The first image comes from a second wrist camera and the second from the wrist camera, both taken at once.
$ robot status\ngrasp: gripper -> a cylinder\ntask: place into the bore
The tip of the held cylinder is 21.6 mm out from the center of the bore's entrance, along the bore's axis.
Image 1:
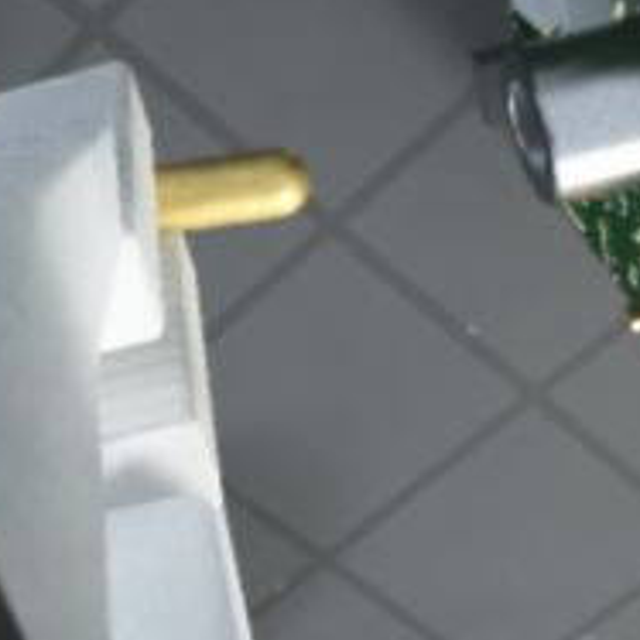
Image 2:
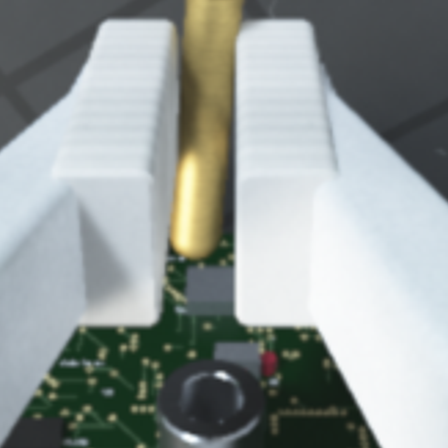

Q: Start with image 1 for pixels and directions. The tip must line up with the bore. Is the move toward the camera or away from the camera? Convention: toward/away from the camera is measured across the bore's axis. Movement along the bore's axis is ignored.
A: toward

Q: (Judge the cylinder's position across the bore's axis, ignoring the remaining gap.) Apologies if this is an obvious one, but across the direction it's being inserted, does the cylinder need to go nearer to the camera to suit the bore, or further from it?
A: nearer

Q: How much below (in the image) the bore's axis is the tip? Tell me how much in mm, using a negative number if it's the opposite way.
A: -1

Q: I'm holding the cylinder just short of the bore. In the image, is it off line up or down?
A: up

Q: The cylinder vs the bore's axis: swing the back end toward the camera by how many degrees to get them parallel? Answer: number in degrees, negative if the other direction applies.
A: 1

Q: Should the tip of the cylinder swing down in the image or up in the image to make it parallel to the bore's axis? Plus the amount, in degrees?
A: up, 6°

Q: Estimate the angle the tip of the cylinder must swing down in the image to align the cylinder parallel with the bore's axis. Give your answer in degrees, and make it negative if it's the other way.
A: -6

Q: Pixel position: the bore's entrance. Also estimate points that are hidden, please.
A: [526, 128]

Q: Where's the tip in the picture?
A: [309, 177]

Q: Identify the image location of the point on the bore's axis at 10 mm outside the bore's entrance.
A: [426, 154]

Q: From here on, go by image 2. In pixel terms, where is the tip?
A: [193, 253]

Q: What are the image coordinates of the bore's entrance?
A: [210, 397]

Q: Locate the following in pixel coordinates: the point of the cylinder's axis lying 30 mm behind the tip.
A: [209, 64]

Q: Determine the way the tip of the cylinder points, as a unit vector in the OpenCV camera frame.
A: [-0.09, 0.93, 0.35]

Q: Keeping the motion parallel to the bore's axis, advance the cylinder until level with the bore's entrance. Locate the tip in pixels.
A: [196, 365]

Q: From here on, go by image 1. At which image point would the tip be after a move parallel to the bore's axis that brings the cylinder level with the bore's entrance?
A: [509, 124]

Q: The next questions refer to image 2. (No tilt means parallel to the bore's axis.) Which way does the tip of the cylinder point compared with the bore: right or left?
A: Left

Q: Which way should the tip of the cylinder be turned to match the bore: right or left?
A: Right
